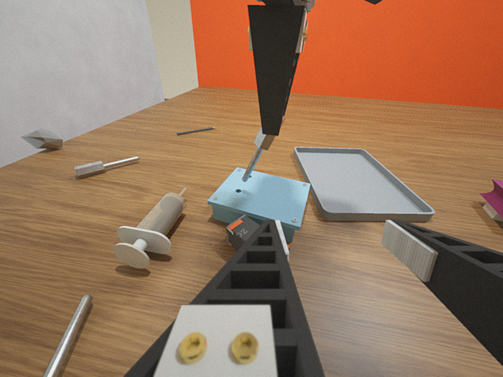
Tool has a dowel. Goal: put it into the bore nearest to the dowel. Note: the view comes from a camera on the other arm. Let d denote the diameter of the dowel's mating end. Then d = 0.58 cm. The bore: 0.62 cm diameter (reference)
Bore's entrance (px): (238, 190)
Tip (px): (243, 181)
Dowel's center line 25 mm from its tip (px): (253, 161)
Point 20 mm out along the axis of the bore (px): (238, 173)
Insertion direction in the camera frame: [-0.04, 0.81, 0.58]
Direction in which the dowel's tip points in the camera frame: [-0.38, 0.69, 0.62]
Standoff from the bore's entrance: 11 mm
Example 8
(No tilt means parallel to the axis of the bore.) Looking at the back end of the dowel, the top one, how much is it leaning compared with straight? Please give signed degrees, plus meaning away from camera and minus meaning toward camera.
-7°
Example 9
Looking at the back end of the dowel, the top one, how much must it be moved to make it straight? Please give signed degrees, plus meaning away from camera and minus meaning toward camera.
+7°
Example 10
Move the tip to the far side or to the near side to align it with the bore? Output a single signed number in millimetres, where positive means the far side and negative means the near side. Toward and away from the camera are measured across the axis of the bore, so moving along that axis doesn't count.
-1
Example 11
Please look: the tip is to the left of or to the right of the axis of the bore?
Right
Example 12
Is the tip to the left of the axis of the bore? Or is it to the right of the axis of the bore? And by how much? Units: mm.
Right, 5 mm
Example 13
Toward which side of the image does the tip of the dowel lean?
Left
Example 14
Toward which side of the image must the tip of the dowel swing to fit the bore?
Right
